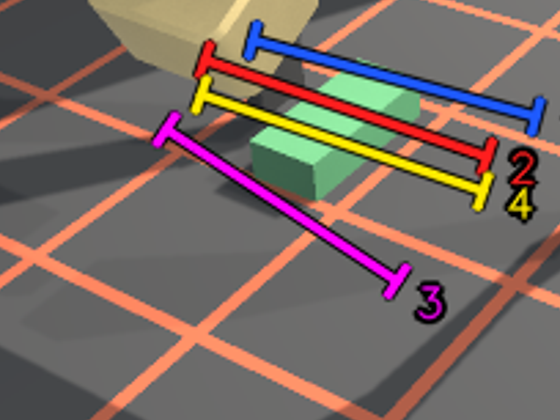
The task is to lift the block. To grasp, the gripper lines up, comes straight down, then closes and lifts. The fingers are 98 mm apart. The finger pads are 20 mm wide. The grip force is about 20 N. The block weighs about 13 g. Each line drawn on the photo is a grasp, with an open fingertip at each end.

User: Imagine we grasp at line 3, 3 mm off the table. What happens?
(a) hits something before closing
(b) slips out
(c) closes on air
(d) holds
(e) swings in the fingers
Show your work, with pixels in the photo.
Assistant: Open fingertips: [166, 129] and [397, 281]
Way in: clear.
The fingers overlap it by 9 mm from their tips.
They meet a corner or a slope.
That's too steep for friction to hold.
Answer: b
